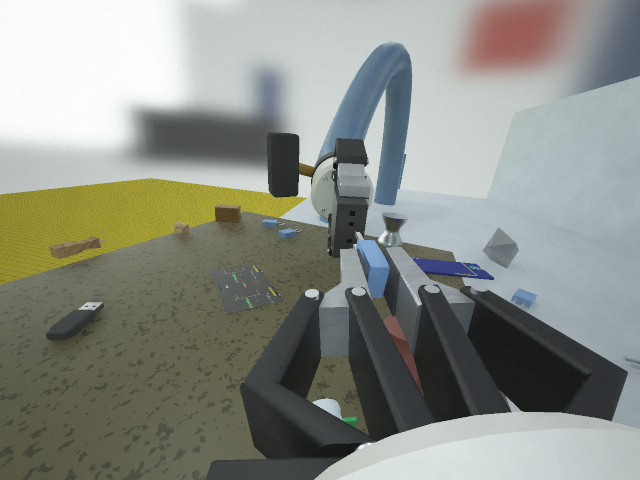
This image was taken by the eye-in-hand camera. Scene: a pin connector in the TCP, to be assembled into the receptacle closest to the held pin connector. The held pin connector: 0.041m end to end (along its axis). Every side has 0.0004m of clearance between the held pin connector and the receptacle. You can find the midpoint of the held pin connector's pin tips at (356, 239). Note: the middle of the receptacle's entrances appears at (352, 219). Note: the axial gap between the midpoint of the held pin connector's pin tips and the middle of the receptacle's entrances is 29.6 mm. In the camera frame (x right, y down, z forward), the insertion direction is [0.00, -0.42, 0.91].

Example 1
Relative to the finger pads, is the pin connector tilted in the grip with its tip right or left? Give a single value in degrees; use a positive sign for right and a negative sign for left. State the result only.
-5
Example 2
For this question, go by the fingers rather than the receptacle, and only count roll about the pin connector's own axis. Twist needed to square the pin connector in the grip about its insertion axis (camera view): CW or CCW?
CCW
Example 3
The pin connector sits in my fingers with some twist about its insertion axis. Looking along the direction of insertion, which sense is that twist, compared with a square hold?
Clockwise
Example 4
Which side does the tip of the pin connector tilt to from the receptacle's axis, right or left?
Left
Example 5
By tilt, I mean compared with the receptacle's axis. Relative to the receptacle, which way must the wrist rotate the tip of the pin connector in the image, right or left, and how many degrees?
Right, 4 degrees
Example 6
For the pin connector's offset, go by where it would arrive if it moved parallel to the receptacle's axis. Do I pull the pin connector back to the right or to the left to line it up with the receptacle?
right
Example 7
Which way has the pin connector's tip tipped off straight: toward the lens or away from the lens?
Toward the lens, by 5°.
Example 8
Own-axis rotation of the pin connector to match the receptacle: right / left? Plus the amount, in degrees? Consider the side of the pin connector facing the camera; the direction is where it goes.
3 deg left
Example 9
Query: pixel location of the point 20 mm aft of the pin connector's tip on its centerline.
(364, 258)
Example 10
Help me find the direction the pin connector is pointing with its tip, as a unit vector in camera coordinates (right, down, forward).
[-0.09, -0.47, 0.88]
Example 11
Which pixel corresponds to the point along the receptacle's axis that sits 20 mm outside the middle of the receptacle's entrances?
(355, 230)
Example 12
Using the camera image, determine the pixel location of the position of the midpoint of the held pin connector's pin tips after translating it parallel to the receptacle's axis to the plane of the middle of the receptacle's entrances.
(350, 221)
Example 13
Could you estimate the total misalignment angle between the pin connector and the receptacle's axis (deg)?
6
